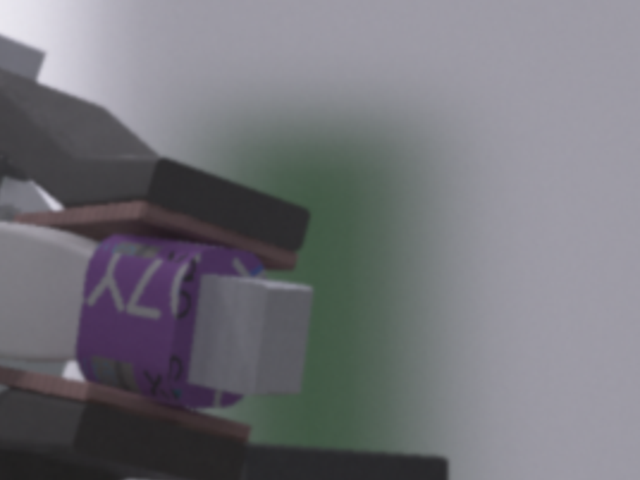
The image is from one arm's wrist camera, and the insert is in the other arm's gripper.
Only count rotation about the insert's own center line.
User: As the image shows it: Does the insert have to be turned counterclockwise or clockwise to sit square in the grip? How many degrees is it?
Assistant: clockwise, 12.3 deg
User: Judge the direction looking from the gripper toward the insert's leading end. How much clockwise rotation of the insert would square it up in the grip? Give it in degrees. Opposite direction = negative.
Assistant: -12.3
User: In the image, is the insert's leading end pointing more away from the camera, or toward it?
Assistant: toward
